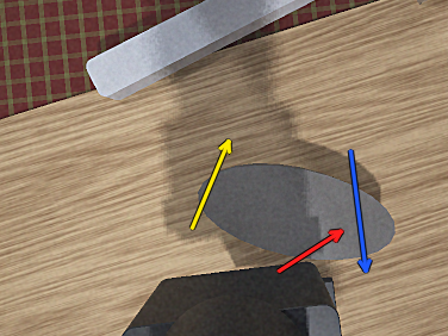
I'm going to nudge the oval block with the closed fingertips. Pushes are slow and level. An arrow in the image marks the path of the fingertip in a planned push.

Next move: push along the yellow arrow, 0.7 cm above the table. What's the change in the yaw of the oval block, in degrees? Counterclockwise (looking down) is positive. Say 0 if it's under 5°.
-35
